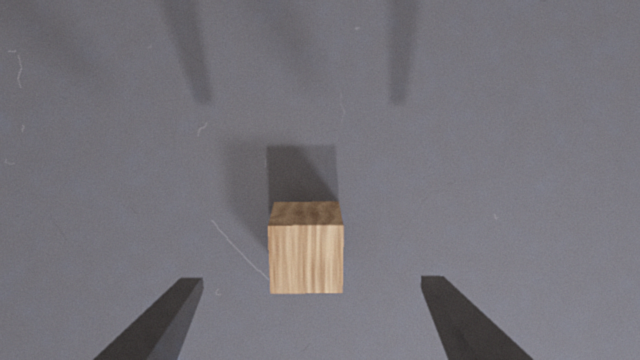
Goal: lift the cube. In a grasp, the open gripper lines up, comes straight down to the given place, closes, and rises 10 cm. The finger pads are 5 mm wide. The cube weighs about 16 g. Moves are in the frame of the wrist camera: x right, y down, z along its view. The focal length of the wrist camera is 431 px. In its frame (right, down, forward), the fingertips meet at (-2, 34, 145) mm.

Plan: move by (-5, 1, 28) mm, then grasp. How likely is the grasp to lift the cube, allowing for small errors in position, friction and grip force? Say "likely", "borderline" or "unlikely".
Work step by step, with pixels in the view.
Open fingertips: (209, 267) and (391, 266)
Their height above the table: 34 mm
Way in: clear.
Between the pads: nothing. They close 4 mm short of it.
Answer: unlikely

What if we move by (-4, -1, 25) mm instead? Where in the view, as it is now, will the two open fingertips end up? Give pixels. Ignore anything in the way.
(209, 265) and (395, 263)

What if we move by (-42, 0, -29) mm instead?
(16, 308) and (291, 306)

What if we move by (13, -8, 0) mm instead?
(241, 257) and (458, 256)

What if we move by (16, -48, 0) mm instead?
(250, 139) and (467, 139)

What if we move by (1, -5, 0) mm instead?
(205, 267) and (423, 266)

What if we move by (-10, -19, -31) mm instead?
(133, 237) and (410, 236)

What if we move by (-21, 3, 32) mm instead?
(173, 270) and (351, 269)
